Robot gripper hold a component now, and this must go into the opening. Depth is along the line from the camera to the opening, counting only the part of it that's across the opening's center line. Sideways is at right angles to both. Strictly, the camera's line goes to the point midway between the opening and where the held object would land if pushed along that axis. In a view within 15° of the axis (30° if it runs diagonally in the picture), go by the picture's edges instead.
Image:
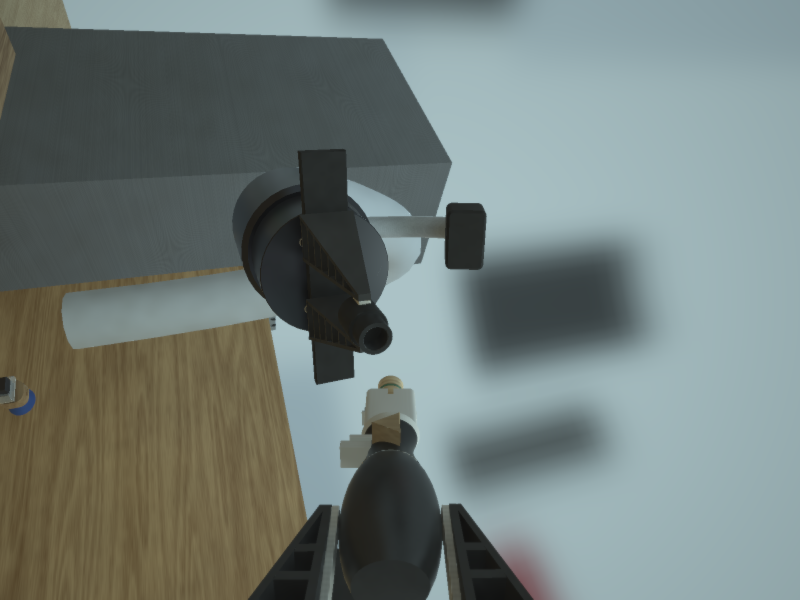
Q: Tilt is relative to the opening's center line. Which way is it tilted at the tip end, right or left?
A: right
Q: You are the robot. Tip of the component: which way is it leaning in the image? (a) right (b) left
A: a
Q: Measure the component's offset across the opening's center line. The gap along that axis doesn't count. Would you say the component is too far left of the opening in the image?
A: Yes
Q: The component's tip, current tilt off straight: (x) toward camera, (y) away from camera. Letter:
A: y
